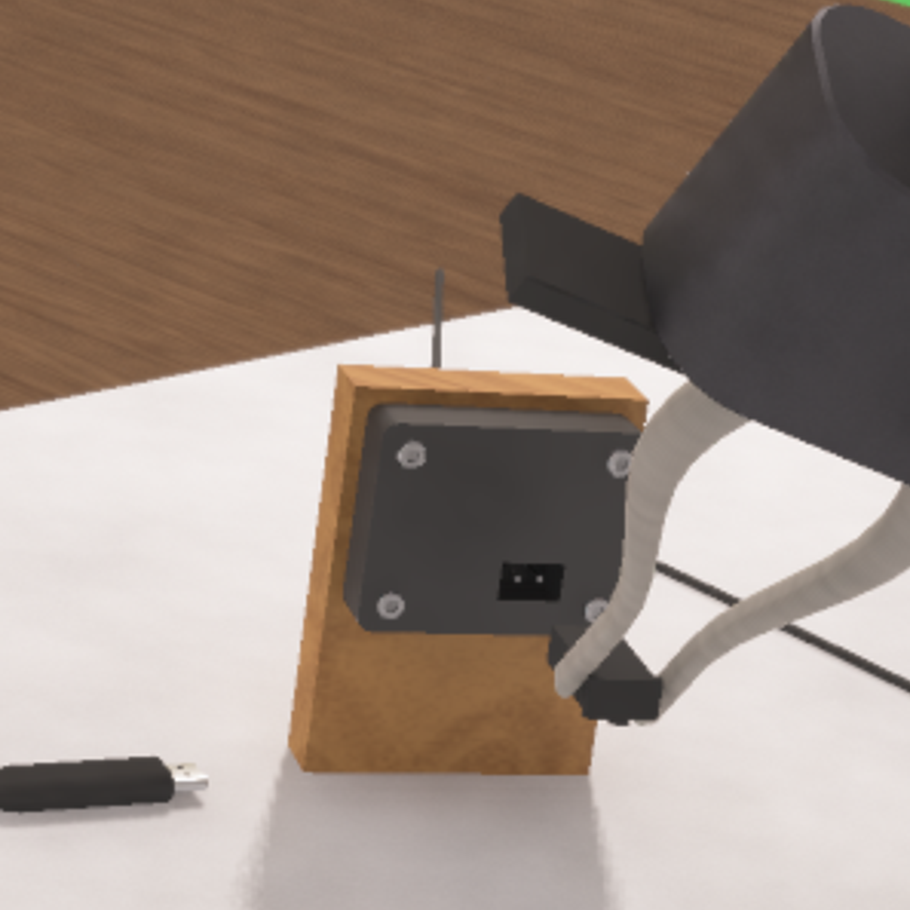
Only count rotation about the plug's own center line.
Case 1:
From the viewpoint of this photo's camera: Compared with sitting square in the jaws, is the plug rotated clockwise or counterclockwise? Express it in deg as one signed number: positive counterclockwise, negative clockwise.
19

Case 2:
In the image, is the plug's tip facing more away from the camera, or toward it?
away

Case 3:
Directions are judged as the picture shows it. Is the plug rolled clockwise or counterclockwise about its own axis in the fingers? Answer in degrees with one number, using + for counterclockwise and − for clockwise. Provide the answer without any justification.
19

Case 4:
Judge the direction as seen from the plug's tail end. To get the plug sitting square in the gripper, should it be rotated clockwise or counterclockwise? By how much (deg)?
clockwise, 19°
